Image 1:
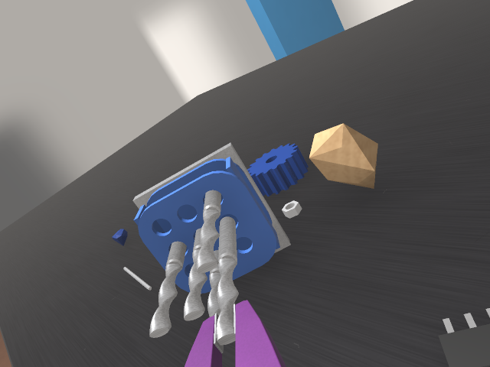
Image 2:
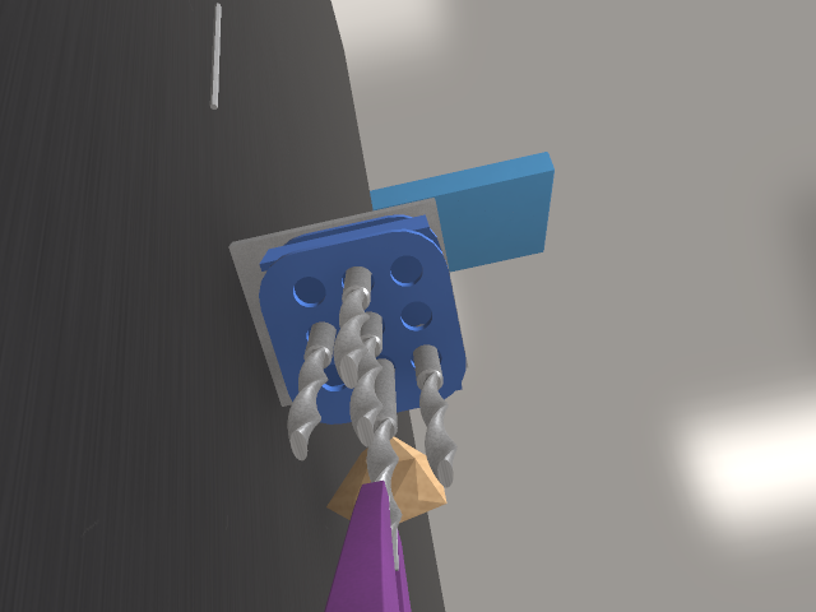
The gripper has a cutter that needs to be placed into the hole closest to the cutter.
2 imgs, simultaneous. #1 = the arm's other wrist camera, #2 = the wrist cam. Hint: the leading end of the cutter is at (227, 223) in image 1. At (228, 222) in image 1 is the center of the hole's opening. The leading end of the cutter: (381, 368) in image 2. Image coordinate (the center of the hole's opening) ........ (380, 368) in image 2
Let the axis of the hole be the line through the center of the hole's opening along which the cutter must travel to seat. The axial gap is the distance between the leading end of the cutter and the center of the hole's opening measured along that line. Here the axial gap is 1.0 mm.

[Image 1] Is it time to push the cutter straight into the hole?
Yes. It's lined up and straight, so push it straight in.
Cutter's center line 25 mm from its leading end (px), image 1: (227, 244)
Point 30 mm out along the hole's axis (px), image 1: (228, 248)
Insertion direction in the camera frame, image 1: [-0.04, -0.36, 0.93]
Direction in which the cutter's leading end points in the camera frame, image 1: [-0.05, -0.36, 0.93]
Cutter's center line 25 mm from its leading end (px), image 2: (382, 402)
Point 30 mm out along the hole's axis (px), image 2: (380, 409)
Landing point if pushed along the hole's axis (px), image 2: (381, 367)
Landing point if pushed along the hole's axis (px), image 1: (227, 222)
